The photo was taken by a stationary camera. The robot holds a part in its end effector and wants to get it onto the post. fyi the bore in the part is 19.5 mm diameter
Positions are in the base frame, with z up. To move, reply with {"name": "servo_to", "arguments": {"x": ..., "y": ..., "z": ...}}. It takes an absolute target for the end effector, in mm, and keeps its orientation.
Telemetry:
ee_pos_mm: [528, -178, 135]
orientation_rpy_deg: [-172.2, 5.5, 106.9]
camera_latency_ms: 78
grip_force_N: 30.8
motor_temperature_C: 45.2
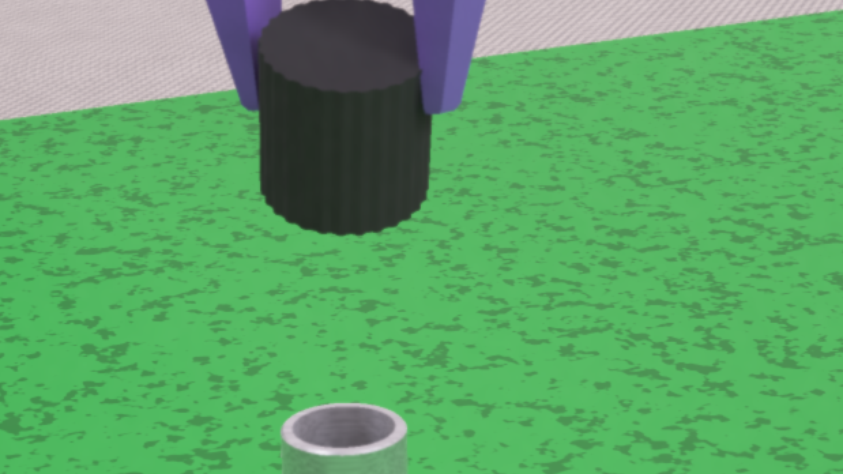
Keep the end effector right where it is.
{"name": "servo_to", "arguments": {"x": 528, "y": -178, "z": 135}}
